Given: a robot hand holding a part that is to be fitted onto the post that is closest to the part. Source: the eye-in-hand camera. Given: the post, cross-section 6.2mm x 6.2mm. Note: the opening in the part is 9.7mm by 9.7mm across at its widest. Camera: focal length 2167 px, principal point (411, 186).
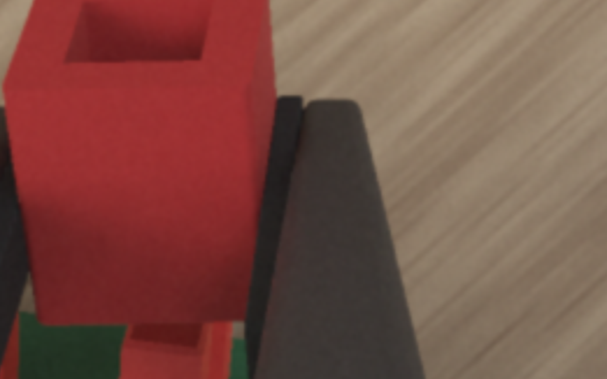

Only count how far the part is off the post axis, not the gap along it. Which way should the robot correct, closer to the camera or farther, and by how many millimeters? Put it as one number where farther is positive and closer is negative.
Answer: -1.0 mm

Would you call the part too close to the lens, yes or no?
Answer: No

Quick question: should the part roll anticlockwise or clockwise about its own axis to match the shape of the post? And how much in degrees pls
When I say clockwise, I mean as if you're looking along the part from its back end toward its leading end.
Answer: 2.4° clockwise

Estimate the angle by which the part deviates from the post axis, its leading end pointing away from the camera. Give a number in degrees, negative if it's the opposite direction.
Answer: -0.9

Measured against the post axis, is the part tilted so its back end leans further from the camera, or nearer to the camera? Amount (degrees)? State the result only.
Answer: 0.9° further
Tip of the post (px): (168, 323)
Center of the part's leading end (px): (165, 260)
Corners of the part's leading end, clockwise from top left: (71, 203), (285, 199), (269, 324), (35, 327)
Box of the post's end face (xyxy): [129, 300, 206, 347]
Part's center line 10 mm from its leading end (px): (153, 148)
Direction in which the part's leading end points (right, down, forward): [0.03, 0.85, 0.52]
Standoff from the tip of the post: 5.2 mm
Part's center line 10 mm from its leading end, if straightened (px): (172, 149)
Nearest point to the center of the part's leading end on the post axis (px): (172, 268)
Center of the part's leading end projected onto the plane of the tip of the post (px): (162, 316)
